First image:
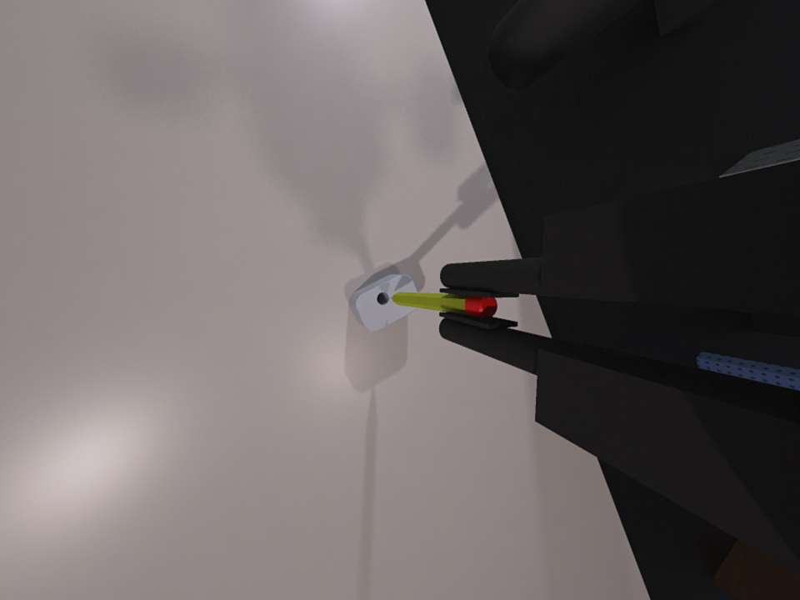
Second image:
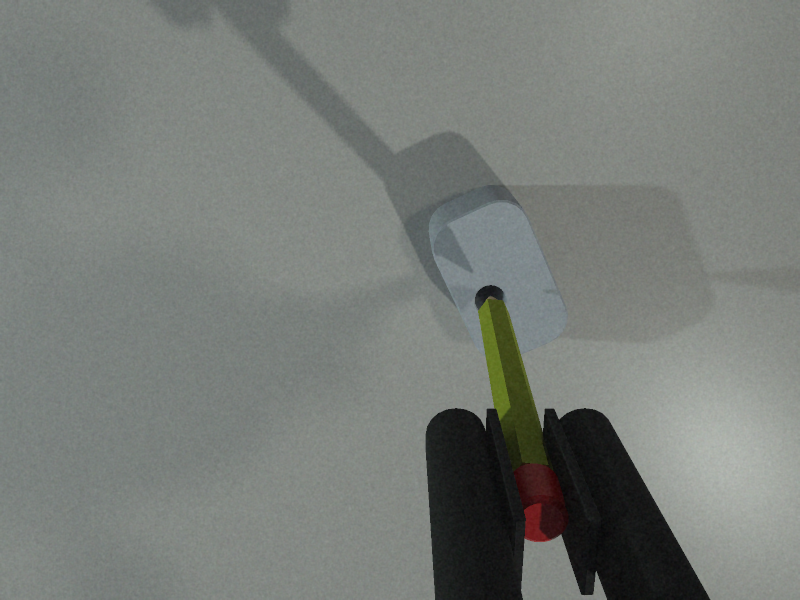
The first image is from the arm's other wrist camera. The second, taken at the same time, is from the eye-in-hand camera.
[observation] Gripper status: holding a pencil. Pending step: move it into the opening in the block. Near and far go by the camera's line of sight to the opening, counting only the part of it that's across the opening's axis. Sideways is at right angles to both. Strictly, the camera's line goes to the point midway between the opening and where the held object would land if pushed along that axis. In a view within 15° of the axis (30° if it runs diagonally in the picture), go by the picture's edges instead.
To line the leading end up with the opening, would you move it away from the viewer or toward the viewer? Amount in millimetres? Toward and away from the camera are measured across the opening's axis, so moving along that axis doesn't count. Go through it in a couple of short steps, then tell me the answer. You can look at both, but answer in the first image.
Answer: The first image: leading end at (391, 297), opening at (383, 298)
The second image: leading end at (490, 297), opening at (490, 300)
Let g be the gap along the axis, d the offset away from the first image's camera, and s the offset downward in the first image
s ≈ -2.2 mm
In the first image it looks 6.6 mm out along the axis: 0.33 g + 0.94 d + 0.01 s = 6.6
In the second image it looks -1.0 mm out along the axis: 0.35 g - 0.78 d + 0.53 s = -1.0
Solving: g = 9.1 mm, d = 3.9 mm
Final answer: 3.9 mm toward

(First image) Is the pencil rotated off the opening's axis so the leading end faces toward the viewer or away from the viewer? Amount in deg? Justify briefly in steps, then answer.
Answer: Leading end at (391, 297)
50 mm back along its center line: (417, 300)
If it were straight, that would be at (417, 303)
The difference has a component of 0.9 px toward the viewer
At about 1.35 px/mm, that's 0.9 / 1.35 = 0.7 mm
Its rear end leans asin(0.7 / 50) = 1° that way, so its leading end points away from the viewer
Final answer: 1 deg away

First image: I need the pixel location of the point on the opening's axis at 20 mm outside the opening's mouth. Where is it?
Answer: (391, 300)

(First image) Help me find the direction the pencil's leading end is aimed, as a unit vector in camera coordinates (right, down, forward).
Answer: [-0.37, -0.04, 0.93]

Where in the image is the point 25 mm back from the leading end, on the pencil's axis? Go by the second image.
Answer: (496, 323)

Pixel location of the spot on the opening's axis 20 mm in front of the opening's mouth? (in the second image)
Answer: (497, 320)

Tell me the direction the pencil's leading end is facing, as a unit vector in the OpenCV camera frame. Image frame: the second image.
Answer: [0.04, -0.33, 0.94]

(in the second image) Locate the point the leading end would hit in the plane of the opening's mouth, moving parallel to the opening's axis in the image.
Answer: (487, 288)

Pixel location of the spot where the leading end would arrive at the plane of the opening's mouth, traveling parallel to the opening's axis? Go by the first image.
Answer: (387, 297)
